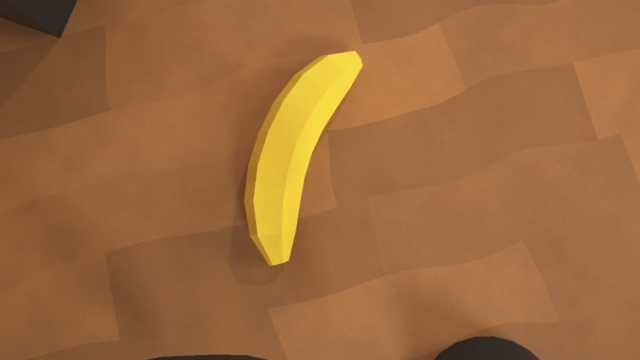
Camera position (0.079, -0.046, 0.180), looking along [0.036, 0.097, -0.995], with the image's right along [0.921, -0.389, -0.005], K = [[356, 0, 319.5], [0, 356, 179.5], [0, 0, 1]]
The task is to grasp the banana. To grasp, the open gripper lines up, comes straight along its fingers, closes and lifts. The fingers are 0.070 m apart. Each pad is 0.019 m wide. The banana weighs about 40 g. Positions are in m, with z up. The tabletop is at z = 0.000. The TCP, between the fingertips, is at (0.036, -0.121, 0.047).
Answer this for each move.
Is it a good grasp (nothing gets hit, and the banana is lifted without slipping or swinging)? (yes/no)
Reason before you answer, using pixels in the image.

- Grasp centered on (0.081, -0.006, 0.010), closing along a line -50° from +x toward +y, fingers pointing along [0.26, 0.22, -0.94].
Open fingertips: (230, 108) and (358, 172)
Their height above the table: 0.010 m
Way in: clear.
The fingers overlap it by 0.018 m from their tips.
Width at the pads: 0.028 m
Once gripped, the pads press on it about 5° from head-on.
Weight: about 40 g
Center of mass: (292, 145)
The pads can hold that.
Answer: yes
